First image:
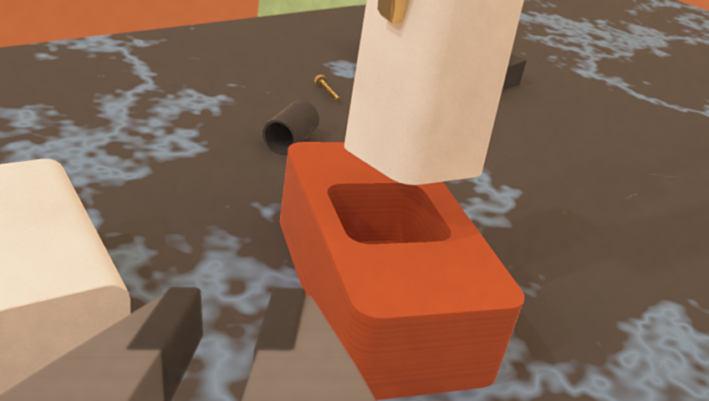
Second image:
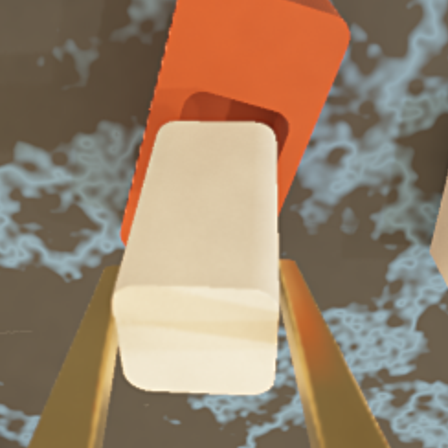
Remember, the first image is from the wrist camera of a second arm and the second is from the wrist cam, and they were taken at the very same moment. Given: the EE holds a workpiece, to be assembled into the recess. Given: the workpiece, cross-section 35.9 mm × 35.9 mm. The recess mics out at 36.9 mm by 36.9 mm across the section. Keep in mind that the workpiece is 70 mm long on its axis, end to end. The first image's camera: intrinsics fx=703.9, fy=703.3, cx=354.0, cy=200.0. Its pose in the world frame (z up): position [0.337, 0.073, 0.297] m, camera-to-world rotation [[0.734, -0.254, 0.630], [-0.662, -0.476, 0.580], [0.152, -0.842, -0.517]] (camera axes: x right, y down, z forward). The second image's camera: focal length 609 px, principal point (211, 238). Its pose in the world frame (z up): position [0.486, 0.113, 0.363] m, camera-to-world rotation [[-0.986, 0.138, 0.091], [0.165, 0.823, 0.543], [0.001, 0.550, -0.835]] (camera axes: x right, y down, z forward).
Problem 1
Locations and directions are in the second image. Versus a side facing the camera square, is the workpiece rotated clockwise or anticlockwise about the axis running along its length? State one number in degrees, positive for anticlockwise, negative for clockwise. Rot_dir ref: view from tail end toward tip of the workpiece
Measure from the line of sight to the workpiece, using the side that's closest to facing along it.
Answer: 6
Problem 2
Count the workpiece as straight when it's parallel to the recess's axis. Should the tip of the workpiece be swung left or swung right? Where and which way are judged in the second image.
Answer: It should be swung left.
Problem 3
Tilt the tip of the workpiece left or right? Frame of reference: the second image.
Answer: Left
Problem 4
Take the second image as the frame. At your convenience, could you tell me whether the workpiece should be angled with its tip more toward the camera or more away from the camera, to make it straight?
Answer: Away
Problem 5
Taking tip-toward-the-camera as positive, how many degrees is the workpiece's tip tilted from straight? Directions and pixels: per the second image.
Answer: 6 degrees
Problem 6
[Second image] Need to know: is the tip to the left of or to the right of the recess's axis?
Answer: Left
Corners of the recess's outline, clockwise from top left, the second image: (188, 86), (295, 116), (259, 208), (161, 183)
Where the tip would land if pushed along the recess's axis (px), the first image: (400, 213)
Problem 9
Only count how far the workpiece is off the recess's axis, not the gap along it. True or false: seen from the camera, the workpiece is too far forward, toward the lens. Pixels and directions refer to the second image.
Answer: True
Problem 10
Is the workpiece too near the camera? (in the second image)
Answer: Yes
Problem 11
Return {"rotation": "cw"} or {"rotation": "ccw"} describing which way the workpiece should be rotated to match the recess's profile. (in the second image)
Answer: {"rotation": "cw"}
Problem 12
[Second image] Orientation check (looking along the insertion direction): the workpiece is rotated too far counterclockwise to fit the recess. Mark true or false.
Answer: True
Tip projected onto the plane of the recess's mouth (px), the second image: (216, 144)
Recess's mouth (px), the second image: (226, 151)
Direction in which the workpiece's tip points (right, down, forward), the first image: [-0.15, 0.90, 0.40]
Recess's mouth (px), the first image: (387, 211)
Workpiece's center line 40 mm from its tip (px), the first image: (436, 37)
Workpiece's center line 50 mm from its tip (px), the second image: (203, 283)
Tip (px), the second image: (216, 172)
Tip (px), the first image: (412, 159)
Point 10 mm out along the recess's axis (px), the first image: (393, 186)
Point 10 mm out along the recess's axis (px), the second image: (226, 164)
